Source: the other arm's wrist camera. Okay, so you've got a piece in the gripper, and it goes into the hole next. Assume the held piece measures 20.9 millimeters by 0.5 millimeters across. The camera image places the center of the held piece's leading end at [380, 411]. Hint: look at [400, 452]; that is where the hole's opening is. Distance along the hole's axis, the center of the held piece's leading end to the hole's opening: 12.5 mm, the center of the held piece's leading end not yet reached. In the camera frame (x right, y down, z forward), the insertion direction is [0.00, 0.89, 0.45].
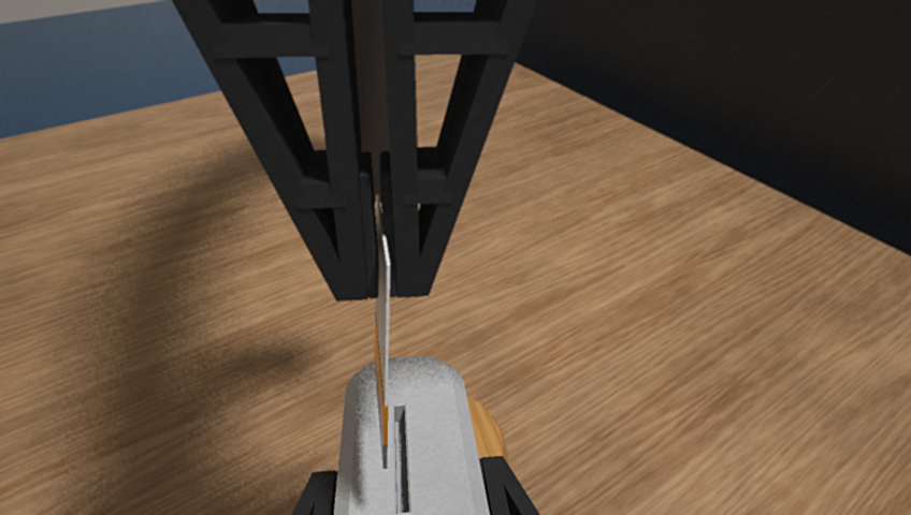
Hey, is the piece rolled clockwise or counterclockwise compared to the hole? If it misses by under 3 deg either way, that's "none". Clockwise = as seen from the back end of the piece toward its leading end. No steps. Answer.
Counterclockwise
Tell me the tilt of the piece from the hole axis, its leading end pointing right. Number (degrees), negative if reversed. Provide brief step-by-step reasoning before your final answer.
Leading end at [380, 411]
20 mm back along its center line: [381, 287]
If it were straight, that would be at [370, 287]
The difference has a component of 11.1 px right
At about 8.1 px/mm, that's 11.1 / 8.1 = 1.4 mm
Its back end leans asin(1.4 / 20) = 4° that way, so its leading end points left
So: -4
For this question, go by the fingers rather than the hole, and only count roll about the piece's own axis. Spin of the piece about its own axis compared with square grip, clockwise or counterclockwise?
Counterclockwise
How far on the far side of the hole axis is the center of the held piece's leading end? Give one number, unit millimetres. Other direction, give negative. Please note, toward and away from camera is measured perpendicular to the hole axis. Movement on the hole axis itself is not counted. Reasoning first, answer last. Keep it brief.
Leading end at [380, 411], hole at [400, 452]
Gap along the axis ≈ 12.5 mm
Pushed straight in, it lands at [385, 475]
Its miss has a component of 21.7 px closer to the camera
Scale that way ≈ 4.97 px/mm
Offset = 21.7 / 4.97 = 4.4 mm
So: -4.4
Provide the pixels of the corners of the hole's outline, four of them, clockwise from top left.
[394, 404], [404, 404], [409, 510], [396, 511]
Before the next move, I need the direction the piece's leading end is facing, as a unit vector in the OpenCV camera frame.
[-0.07, 0.90, 0.44]
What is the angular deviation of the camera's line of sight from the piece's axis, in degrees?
49
